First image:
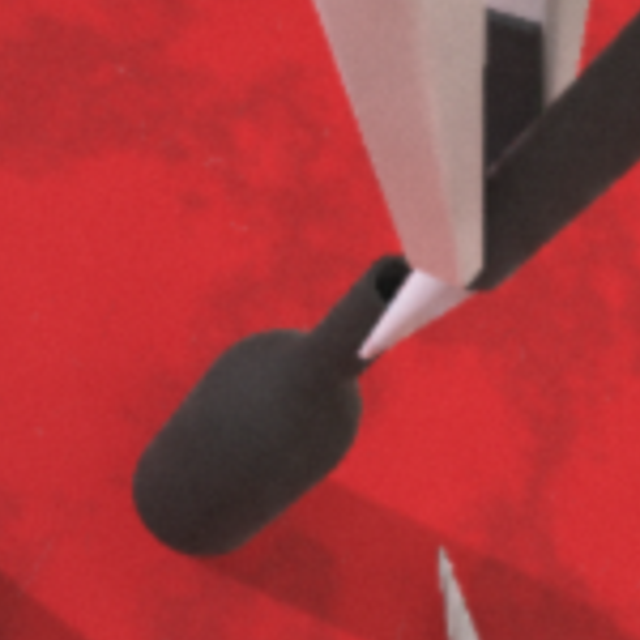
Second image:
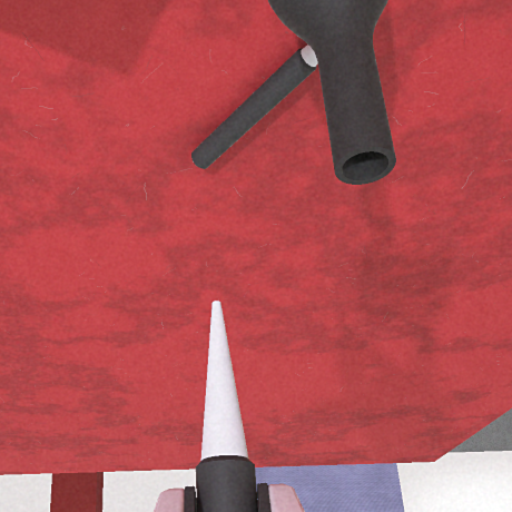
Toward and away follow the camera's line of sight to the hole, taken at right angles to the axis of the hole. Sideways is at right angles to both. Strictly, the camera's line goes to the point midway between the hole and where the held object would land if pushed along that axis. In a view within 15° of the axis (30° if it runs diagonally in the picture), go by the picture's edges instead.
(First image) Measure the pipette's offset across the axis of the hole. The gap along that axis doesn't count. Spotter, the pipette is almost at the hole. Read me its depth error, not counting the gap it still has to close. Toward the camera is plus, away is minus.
+30 mm
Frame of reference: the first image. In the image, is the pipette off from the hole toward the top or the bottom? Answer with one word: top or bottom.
bottom
